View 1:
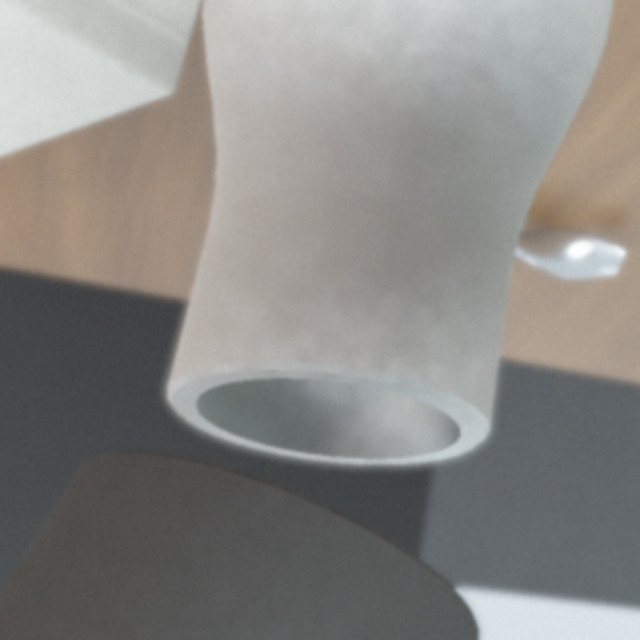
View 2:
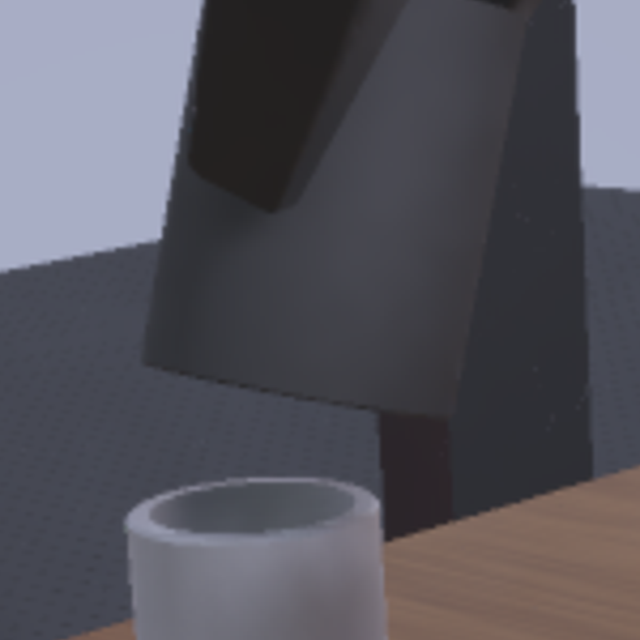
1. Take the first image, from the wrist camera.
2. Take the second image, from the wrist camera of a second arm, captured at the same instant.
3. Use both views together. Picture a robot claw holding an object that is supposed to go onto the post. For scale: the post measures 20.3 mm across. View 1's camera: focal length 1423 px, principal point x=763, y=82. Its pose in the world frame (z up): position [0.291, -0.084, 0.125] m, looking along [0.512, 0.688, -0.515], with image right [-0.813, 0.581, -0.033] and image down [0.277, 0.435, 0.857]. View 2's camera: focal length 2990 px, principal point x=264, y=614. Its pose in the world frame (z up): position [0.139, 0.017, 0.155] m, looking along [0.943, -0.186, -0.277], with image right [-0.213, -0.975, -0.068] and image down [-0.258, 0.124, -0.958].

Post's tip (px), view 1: x=330, y=421
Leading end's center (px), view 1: x=282, y=558
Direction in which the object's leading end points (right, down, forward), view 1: [0.27, -0.73, 0.63]
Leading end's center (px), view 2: x=295, y=390
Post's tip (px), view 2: x=252, y=507
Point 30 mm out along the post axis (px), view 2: x=225, y=130
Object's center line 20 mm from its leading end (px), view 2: x=342, y=136
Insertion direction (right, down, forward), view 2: [0.07, 0.96, 0.28]
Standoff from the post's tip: 9.6 mm
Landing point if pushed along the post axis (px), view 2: x=303, y=509
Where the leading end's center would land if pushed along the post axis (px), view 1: x=314, y=398
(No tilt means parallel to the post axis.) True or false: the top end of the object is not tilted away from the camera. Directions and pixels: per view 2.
False
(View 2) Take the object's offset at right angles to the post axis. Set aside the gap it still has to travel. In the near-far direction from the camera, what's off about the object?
It's too near the camera.
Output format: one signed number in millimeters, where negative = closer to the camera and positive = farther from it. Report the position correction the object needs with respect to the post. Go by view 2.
2.0
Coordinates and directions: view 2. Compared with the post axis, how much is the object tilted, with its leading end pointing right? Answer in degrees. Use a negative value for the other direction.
-14
